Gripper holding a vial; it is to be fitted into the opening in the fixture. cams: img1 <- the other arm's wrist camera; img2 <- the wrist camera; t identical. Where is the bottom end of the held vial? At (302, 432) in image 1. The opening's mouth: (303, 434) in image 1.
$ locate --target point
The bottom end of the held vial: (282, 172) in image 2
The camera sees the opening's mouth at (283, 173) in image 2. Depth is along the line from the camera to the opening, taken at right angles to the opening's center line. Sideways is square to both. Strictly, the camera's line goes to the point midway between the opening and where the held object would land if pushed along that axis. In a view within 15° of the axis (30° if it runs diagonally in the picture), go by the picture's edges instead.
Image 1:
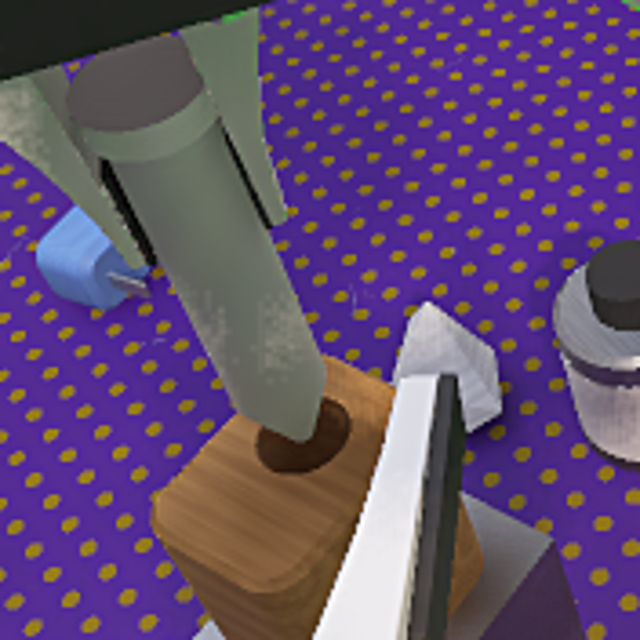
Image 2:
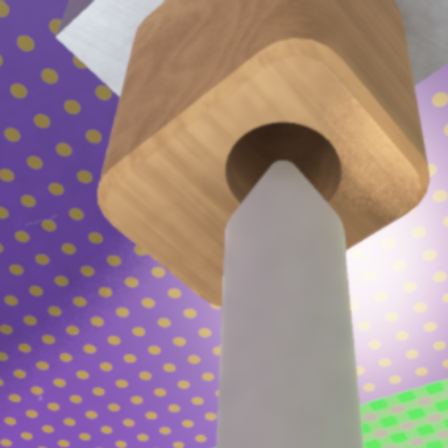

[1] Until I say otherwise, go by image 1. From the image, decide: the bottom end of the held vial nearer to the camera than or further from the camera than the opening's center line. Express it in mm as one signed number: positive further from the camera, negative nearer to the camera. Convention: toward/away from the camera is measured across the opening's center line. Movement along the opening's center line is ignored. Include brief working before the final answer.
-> Image 1: tip at (302, 432), opening at (303, 434)
Image 2: tip at (282, 172), opening at (283, 173)
Let g be the gap along the axis, d the offset away from image 1's camera, and s the offset to the right in image 1
s ≈ 0.0 mm
In image 1 it looks 0.4 mm out along the axis: 0.66 g + 0.75 d = 0.4
In image 2 it looks -0.2 mm out along the axis: 0.58 g - 0.8 d - 0.17 s = -0.2
Solving: g = 0.2 mm, d = 0.4 mm
Answer: 0.4
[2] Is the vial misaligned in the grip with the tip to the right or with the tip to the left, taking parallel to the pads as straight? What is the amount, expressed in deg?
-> Left, 1°
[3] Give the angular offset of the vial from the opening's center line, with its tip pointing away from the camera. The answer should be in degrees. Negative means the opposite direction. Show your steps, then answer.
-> If it were straight, the vial would be seen about 42° from end-on
It's seen about 39° from end-on
Its rear end leans 42 - 39 = 3° nearer to the camera, so its tip points further from the camera
Answer: 3
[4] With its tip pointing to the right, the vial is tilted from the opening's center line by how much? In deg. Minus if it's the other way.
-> -1
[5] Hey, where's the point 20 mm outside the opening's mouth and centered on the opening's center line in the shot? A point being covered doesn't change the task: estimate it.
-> (267, 363)
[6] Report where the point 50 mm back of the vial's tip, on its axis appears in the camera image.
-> (212, 241)
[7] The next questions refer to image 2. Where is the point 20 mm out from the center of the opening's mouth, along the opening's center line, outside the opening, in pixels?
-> (282, 263)
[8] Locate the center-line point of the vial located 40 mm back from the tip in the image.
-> (288, 384)
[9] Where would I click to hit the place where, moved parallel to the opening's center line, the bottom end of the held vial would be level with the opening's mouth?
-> (282, 171)
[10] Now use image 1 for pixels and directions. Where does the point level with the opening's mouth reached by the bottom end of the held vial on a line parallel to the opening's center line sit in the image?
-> (302, 433)
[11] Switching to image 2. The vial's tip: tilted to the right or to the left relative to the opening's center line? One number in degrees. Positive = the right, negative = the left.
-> -1
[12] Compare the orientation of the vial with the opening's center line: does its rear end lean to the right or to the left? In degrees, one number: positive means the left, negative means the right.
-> -1
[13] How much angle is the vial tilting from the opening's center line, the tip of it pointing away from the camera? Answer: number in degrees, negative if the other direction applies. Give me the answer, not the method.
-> -2
